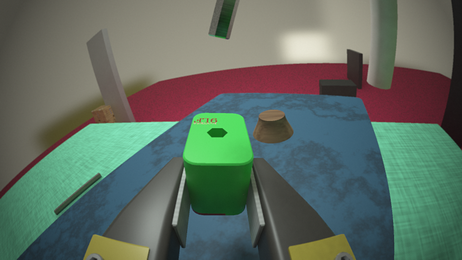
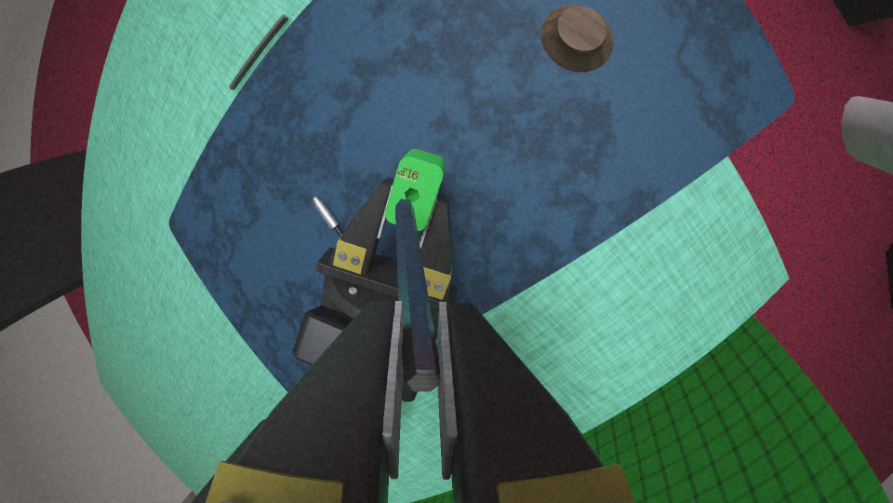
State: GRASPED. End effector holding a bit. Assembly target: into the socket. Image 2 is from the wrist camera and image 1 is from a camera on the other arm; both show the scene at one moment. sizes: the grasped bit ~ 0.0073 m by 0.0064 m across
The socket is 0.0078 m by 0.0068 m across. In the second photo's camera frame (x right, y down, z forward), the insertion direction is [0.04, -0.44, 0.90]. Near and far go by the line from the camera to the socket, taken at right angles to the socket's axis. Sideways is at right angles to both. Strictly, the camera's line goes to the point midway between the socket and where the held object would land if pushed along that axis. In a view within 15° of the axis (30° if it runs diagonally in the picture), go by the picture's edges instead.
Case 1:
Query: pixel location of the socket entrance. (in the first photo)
[217, 132]
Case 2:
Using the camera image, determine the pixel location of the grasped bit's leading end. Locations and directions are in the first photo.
[218, 37]
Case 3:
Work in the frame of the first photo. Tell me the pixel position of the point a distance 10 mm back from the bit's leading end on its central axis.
[225, 9]
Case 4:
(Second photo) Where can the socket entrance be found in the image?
[412, 195]
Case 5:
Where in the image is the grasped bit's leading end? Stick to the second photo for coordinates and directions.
[404, 206]
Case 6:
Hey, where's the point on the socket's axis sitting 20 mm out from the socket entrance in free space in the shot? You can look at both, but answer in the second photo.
[406, 208]
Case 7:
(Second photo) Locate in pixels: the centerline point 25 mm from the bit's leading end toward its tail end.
[407, 235]
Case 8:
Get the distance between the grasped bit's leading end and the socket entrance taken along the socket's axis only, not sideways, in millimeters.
33.1
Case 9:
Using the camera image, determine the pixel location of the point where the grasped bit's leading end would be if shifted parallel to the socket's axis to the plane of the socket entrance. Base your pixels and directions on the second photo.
[414, 184]
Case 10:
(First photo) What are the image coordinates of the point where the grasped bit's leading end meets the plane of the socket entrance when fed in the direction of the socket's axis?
[216, 125]
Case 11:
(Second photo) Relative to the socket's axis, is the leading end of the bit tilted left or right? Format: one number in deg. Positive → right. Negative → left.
-11
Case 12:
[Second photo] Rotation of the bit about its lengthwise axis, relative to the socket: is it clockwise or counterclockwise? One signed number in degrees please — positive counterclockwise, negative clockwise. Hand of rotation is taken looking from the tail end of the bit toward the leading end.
+9
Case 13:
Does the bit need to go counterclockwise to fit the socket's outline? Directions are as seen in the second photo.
No
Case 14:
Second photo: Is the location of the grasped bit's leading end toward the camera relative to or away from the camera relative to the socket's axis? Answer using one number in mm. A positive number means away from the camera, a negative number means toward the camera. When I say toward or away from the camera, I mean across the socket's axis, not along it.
-5.4
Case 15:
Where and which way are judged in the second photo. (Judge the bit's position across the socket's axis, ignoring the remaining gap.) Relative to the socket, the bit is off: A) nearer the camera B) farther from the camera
A
